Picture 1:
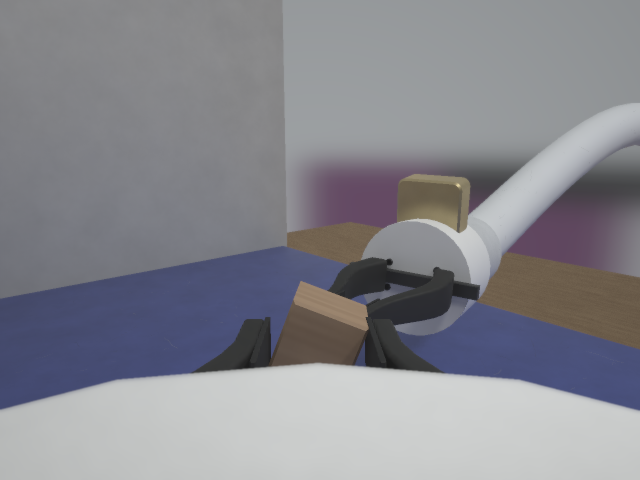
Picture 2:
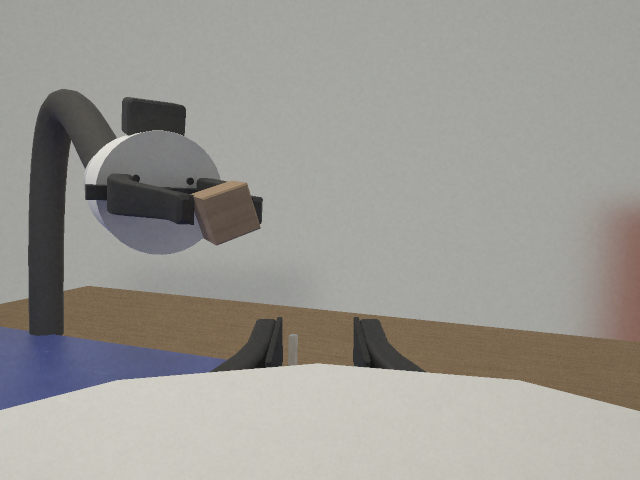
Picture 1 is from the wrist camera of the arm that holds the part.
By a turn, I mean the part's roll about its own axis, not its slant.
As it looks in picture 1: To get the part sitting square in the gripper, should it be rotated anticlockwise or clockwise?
anticlockwise

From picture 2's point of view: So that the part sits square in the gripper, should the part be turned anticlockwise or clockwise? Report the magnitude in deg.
clockwise, 20.6°

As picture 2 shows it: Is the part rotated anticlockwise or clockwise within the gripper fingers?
anticlockwise

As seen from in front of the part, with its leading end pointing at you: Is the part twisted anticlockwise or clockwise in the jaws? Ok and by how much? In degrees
anticlockwise, 20.6°
